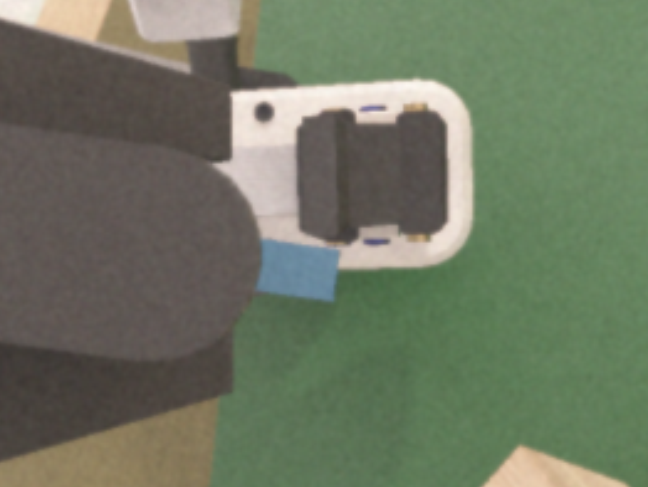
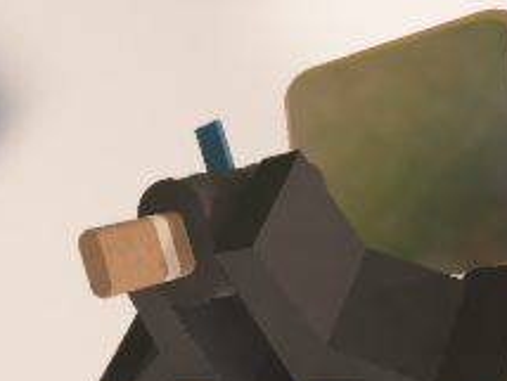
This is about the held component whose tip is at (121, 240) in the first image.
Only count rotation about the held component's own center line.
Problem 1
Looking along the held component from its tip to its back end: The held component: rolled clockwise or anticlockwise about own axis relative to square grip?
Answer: anticlockwise

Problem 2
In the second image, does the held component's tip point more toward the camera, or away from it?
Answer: toward

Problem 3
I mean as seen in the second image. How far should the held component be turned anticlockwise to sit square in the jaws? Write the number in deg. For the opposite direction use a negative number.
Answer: -8.5

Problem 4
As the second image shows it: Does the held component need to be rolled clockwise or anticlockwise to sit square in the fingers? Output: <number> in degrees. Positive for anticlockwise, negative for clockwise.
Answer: -8.5

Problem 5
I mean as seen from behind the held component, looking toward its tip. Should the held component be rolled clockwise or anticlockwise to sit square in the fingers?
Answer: anticlockwise
